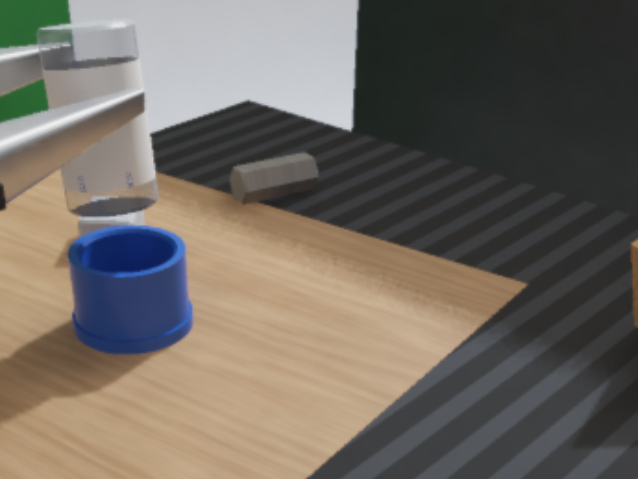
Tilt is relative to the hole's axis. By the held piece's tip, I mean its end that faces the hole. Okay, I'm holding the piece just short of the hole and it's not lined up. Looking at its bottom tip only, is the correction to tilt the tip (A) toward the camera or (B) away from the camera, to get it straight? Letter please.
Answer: B

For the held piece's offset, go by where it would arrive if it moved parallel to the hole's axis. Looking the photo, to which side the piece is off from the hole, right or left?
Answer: Left

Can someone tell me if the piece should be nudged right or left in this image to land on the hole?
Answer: It should be nudged right.

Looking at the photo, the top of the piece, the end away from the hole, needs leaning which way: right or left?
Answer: right

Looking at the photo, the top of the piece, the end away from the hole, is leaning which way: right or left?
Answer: left

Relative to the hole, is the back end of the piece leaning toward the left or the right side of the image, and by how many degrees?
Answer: Toward the left side, 3.1 degrees
